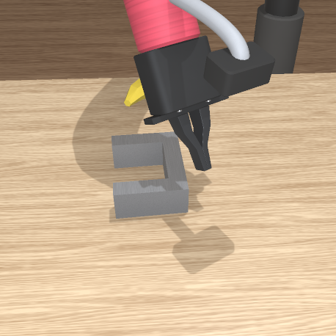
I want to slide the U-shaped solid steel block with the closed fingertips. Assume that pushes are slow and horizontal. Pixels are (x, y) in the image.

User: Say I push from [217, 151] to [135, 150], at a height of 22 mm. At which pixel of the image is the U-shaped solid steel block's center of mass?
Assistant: [155, 171]

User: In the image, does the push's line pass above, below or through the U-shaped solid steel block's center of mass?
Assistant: Above it

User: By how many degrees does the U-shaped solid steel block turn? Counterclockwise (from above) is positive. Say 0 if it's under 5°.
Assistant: 41
